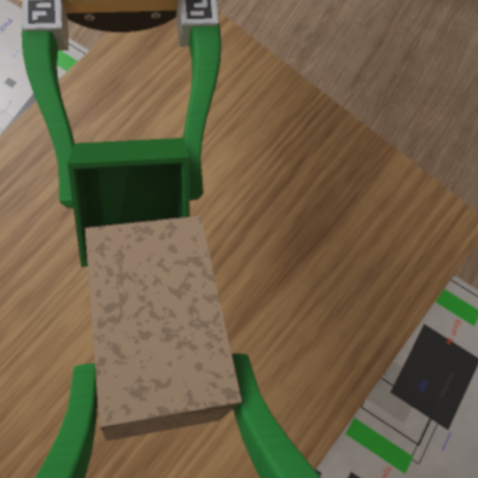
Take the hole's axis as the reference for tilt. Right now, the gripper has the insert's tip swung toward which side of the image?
Left
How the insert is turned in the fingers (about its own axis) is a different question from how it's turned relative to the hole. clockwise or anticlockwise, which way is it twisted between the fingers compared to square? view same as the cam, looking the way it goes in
clockwise
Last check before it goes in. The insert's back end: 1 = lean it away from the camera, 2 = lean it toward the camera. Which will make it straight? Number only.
2
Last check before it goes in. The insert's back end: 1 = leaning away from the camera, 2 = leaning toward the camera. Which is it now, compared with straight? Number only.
1
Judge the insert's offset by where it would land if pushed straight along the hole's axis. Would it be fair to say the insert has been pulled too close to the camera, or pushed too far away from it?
pushed
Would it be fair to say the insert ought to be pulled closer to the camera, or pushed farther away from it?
pulled
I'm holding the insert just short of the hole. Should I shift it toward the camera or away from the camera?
I should shift it toward the camera.
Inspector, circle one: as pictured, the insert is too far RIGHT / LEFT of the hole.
Right
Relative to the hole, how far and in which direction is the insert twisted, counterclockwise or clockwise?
It's twisted 2° clockwise.
